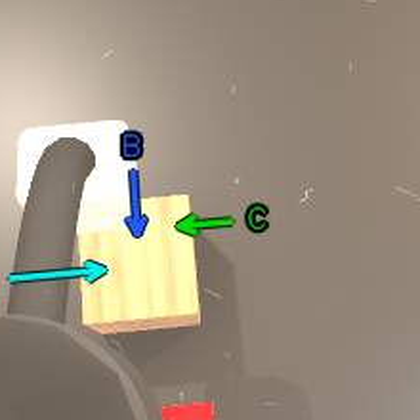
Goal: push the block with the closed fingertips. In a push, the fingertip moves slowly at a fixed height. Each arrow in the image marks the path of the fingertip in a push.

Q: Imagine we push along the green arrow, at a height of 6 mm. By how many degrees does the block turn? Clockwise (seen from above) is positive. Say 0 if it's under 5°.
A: -20
